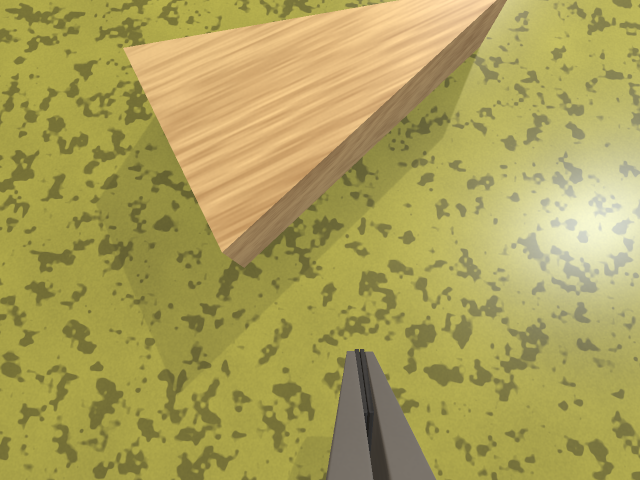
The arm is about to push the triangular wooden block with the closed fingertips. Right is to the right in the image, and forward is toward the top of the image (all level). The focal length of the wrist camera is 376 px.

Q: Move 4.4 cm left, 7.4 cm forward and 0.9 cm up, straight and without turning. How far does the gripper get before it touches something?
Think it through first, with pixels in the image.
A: Path of the gripper's tip: [358, 372] to [196, 98]
Height above the table: 1.4 cm to 2.3 cm
After 4.0 cm, a finger hits the triangular wooden block at [266, 215].
Answer: About 4.0 cm
